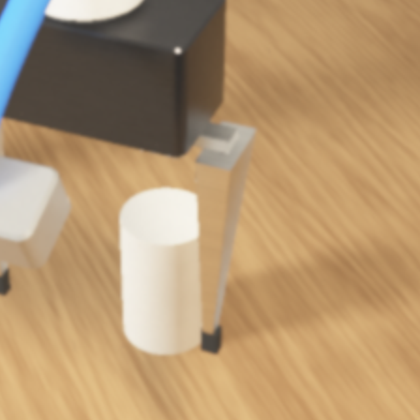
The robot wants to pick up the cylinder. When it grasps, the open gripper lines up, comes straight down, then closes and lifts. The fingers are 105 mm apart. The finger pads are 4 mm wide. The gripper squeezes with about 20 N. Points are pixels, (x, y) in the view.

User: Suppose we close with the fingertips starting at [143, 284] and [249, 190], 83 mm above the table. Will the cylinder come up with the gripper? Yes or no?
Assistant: No
